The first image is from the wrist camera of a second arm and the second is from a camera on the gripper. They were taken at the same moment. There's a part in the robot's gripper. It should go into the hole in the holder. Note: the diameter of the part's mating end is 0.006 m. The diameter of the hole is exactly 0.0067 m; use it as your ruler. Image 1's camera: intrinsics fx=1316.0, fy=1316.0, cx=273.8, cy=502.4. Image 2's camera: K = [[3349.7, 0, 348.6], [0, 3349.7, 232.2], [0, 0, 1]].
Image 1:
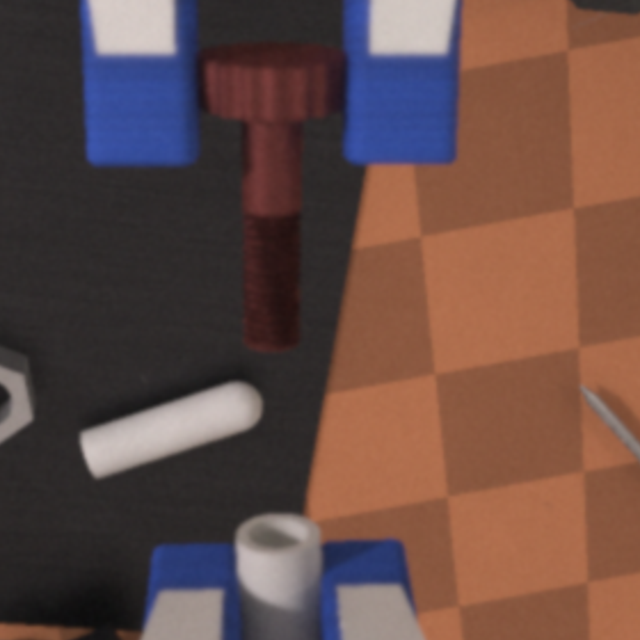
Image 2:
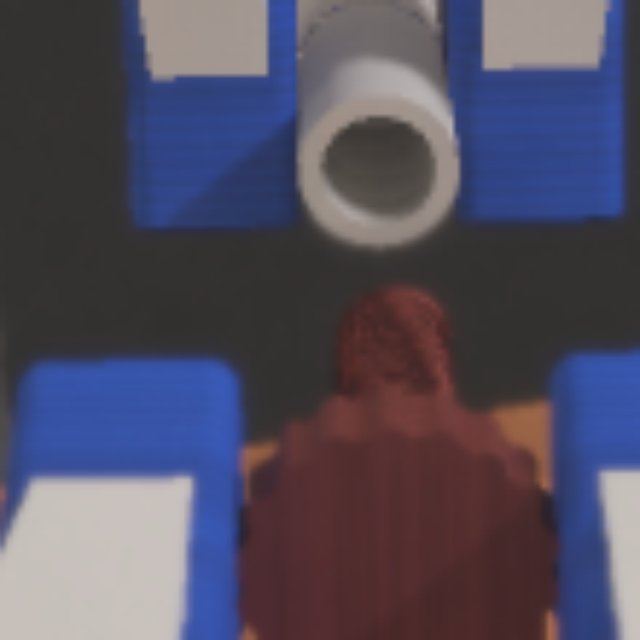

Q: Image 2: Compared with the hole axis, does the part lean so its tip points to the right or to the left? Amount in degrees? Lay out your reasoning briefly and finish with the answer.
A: Tip at (393, 338)
20 mm back along its center line: (396, 499)
If it were straight, that would be at (408, 508)
The difference has a component of 11.1 px to the left
At about 21.91 px/mm, that's 11.1 / 21.91 = 0.5 mm
Its back end leans asin(0.5 / 20) = 1° that way, so its tip points to the right
Final answer: Right, 1°
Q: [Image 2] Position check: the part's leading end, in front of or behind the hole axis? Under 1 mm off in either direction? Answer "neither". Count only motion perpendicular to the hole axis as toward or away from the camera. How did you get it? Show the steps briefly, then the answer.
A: Image 2: tip at (393, 338), hole at (378, 171)
Image 1: tip at (272, 342), hole at (278, 533)
Let g be the gap along the axis, d the offset away from image 2's camera, and s the offset to the right in image 2
s ≈ 0.0 mm
In image 2 it looks 8.6 mm out along the axis: 0.34 g + 0.94 d = 8.6
In image 1 it looks 19.7 mm out along the axis: 0.88 g + 0.48 d - 0.03 s = 19.7
Solving: g = 21.7 mm, d = 1.3 mm
Final answer: Behind
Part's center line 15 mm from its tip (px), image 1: (271, 198)
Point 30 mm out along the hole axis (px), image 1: (270, 268)
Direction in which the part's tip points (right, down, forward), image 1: [0.00, 0.88, 0.48]
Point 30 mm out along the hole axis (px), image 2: (397, 380)
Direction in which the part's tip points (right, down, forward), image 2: [0.01, -0.34, 0.94]
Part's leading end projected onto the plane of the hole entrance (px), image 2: (380, 191)
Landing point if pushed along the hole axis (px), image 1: (277, 528)
